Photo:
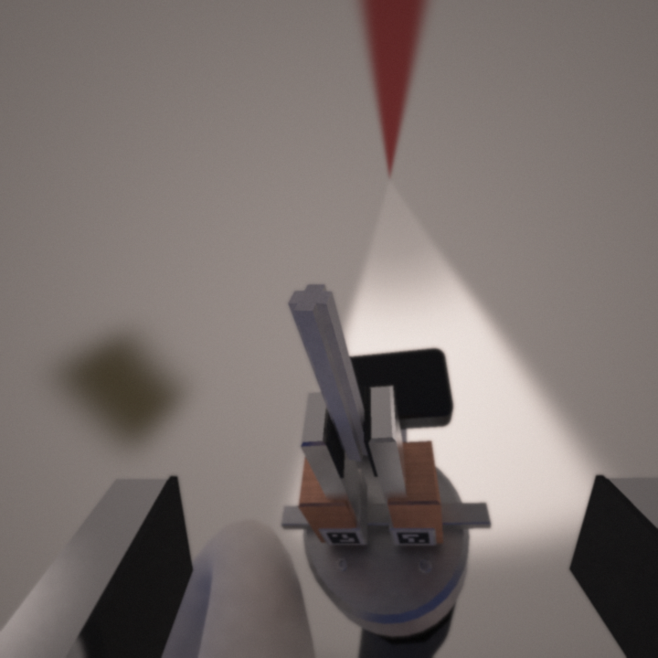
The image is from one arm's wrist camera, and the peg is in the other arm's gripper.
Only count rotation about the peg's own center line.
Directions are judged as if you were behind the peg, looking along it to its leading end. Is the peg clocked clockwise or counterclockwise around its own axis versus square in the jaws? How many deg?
Counterclockwise, 12°

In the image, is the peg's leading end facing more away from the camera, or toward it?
Toward

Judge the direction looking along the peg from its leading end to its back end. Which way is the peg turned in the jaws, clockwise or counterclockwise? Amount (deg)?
Clockwise, 12°
